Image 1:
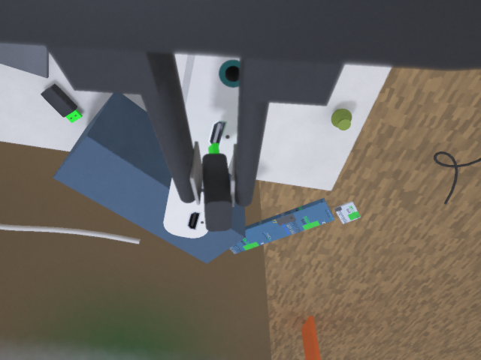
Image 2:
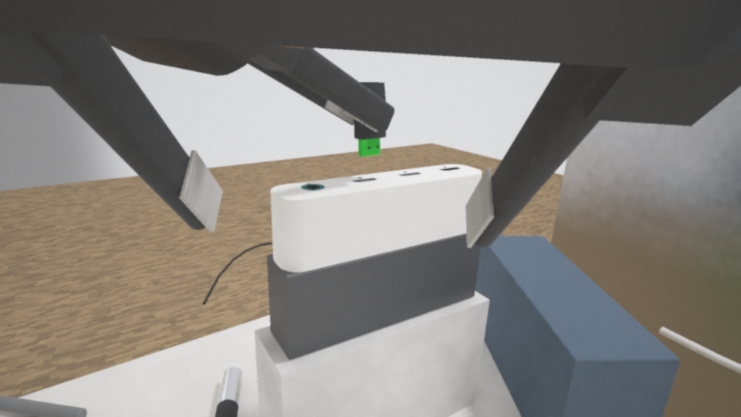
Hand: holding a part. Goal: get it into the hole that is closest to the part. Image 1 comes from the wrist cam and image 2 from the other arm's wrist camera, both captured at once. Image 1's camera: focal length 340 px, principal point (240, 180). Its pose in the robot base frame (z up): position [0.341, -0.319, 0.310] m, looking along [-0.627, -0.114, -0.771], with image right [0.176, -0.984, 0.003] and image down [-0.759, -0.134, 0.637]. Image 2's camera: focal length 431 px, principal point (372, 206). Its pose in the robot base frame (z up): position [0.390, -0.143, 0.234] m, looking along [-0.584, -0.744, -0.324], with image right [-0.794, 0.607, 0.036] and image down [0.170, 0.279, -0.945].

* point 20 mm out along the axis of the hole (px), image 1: (214, 158)
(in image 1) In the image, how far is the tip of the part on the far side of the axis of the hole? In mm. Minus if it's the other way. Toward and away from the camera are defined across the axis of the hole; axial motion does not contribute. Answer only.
3.0
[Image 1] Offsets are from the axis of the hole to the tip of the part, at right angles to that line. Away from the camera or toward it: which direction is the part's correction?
Toward the camera.
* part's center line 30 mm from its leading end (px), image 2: (369, 97)
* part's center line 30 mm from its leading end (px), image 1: (217, 202)
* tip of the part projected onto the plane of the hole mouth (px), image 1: (215, 139)
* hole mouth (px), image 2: (365, 180)
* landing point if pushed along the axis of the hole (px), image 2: (369, 179)
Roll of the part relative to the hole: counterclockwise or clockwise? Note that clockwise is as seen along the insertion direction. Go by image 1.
counterclockwise
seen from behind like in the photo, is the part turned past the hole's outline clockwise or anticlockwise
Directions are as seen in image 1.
anticlockwise
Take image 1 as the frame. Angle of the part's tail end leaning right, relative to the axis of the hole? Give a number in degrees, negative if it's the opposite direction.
6
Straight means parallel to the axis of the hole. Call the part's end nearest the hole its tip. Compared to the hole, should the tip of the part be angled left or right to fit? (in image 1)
Right.
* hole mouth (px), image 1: (216, 134)
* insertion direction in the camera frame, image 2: [-0.04, 0.95, 0.32]
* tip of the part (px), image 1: (213, 155)
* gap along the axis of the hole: 13.6 mm
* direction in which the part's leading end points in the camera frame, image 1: [-0.11, -0.66, 0.75]
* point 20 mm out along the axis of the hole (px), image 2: (366, 143)
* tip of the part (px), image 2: (370, 155)
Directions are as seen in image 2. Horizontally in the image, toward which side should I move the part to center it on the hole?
The left.
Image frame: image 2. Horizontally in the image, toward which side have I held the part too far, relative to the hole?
The right.
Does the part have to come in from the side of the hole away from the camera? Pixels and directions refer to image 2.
Yes
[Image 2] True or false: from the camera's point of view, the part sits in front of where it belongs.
False
